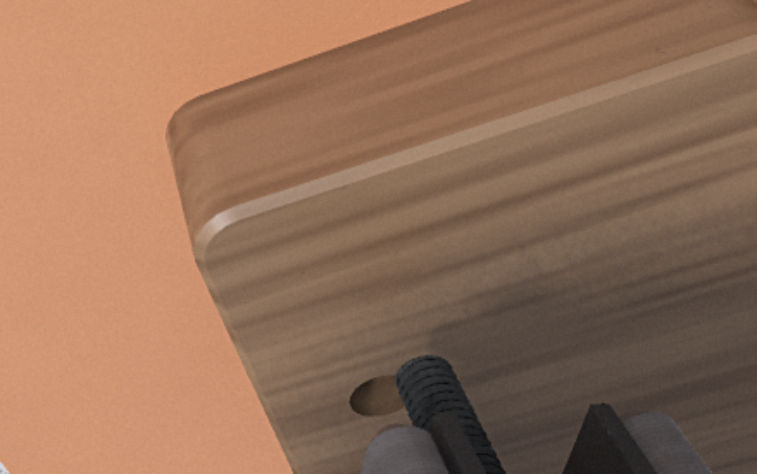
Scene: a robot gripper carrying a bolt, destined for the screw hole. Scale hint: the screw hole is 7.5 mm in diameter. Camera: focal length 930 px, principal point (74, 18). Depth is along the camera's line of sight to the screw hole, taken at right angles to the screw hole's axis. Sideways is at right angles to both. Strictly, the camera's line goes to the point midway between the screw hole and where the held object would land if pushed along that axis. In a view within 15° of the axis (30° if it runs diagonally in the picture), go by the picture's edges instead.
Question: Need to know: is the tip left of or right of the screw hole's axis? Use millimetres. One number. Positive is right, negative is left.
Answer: 5

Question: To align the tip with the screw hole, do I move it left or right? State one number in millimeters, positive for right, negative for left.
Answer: -5

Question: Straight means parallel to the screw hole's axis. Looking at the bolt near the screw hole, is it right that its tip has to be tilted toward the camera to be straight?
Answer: Yes

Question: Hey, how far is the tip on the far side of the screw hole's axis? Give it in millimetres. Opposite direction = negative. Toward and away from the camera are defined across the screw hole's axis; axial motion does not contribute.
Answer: -11

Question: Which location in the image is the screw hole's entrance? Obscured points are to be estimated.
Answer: (382, 396)

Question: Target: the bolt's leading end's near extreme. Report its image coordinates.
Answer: (415, 356)

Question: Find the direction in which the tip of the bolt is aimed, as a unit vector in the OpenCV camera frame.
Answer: [-0.06, -0.49, 0.87]

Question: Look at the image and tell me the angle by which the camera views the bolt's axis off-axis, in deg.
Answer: 54°

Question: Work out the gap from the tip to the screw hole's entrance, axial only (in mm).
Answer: 6 mm

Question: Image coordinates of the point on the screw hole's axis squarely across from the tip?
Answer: (400, 442)

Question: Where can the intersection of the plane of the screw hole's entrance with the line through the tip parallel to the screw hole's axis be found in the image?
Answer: (401, 327)
